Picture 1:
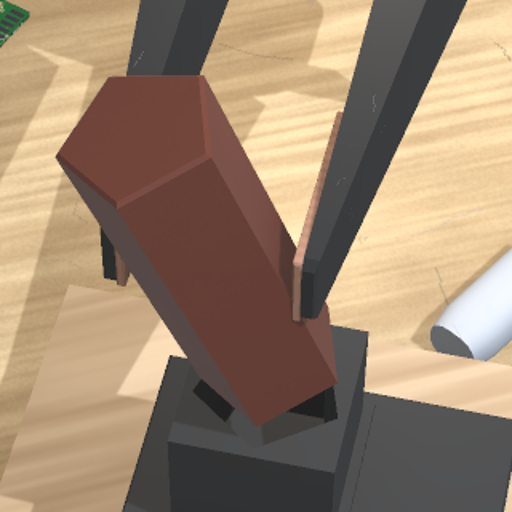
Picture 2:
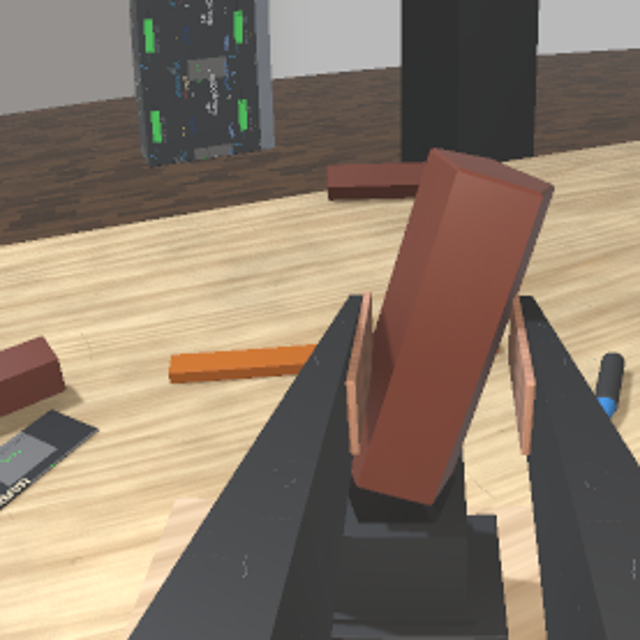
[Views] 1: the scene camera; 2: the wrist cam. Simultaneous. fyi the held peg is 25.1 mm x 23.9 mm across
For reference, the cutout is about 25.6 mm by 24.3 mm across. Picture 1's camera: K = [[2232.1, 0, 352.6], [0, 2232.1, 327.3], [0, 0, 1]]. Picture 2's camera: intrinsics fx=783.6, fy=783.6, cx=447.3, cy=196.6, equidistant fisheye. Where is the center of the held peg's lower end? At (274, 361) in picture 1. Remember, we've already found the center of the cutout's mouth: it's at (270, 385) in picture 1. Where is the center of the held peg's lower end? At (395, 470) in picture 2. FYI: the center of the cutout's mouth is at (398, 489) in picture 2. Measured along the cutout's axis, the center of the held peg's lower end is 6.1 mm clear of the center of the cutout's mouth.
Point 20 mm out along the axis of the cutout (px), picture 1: (271, 316)
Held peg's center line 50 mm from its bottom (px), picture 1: (175, 196)
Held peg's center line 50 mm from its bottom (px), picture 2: (468, 253)
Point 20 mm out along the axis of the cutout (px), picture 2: (396, 415)
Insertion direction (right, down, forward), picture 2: [-0.01, 0.94, 0.34]
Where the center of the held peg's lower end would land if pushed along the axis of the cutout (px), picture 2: (396, 491)
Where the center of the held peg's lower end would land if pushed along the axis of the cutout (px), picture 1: (273, 381)

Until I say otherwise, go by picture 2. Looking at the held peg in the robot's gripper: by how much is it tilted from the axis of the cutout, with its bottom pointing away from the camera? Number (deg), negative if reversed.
-7

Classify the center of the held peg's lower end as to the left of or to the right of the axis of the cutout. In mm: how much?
Left, 0.5 mm

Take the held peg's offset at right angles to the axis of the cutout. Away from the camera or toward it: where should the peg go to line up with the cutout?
Away from it

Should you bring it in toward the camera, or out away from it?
Out away from it

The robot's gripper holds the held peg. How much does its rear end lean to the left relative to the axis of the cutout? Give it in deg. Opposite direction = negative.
-17

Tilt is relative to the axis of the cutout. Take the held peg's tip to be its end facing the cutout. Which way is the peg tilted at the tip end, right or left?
Left

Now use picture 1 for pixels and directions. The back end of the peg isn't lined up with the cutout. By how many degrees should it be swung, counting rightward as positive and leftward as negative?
+18°

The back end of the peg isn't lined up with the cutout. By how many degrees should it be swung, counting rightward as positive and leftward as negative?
+18°
